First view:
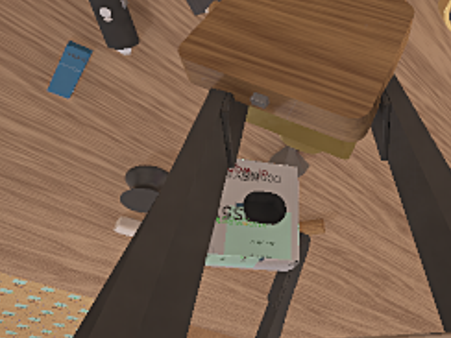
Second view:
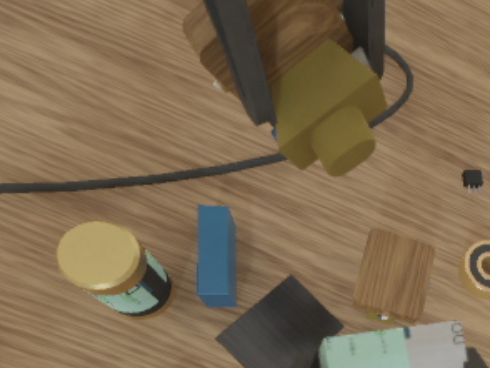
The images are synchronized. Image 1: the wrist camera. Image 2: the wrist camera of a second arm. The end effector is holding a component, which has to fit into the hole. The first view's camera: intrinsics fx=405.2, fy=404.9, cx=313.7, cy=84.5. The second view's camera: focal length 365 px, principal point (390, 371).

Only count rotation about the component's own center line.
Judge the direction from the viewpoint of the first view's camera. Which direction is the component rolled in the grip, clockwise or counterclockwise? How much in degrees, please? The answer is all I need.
Clockwise, 27 degrees

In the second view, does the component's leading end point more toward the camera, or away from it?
Toward

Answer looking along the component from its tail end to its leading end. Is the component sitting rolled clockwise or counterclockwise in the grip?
Clockwise
